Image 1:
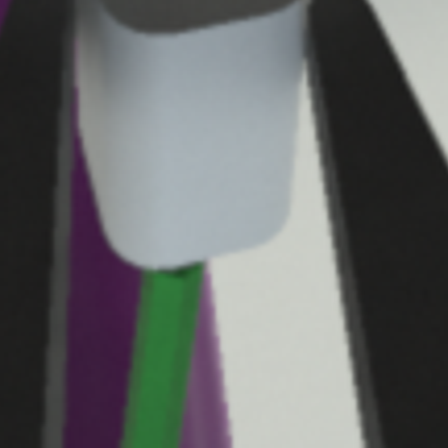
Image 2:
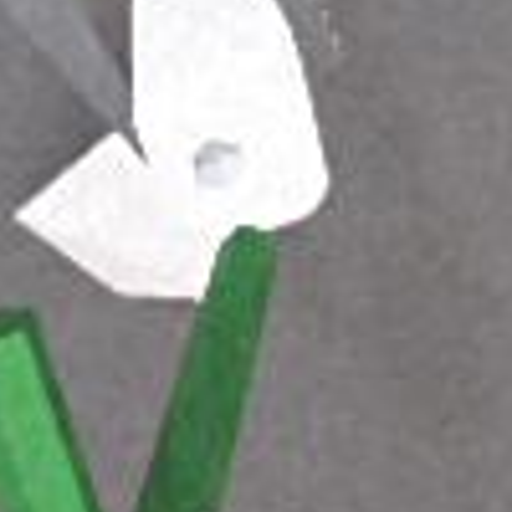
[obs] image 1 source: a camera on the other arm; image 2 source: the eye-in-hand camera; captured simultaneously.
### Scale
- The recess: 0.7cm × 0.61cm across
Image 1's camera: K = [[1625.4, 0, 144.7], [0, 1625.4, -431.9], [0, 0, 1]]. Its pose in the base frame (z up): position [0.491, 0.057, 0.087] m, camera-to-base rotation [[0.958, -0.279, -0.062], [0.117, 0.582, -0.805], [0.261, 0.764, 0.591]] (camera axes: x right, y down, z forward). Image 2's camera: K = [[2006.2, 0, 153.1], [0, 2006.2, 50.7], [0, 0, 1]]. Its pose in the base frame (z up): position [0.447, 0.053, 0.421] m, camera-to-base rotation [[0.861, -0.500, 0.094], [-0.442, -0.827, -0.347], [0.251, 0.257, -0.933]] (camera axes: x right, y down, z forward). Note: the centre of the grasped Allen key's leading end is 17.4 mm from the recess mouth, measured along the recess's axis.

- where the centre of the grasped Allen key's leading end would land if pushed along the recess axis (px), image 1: [177, 151]
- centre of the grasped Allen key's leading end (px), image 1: [176, 252]
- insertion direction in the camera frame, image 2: [-0.02, -0.38, 0.93]

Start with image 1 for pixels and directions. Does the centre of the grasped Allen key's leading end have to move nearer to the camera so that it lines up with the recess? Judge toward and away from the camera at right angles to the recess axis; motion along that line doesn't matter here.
yes

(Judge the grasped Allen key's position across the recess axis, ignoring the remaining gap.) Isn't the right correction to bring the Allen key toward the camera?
Yes
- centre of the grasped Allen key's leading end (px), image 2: [249, 249]
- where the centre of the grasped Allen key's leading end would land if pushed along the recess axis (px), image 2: [239, 173]
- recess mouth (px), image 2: [218, 166]
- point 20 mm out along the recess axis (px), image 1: [162, 284]

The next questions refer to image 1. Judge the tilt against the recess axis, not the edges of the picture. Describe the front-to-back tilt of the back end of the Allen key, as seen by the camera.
Leaning toward the camera
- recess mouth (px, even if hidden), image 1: [163, 169]
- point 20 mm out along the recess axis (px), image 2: [228, 254]
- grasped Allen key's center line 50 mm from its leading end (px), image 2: [181, 496]
